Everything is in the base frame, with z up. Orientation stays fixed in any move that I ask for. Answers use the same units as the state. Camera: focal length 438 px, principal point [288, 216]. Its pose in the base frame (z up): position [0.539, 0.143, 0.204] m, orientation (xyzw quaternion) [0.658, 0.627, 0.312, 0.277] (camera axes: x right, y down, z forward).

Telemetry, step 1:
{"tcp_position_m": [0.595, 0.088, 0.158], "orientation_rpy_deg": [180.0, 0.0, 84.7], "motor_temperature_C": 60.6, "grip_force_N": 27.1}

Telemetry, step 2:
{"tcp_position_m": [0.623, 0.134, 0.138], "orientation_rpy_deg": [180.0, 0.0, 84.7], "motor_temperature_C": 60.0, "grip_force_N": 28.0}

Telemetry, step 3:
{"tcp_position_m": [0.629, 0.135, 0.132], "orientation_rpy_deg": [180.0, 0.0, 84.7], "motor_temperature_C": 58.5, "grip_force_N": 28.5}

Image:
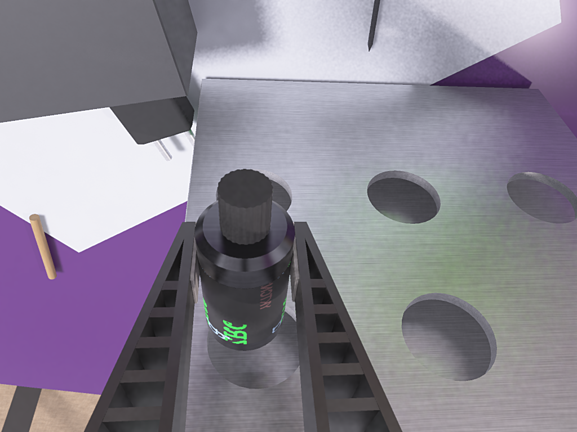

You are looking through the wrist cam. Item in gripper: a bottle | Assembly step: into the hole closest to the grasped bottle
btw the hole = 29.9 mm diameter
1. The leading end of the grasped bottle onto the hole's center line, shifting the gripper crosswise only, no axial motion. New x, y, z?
[0.629, 0.139, 0.138]

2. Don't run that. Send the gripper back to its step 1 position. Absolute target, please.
[0.595, 0.088, 0.158]
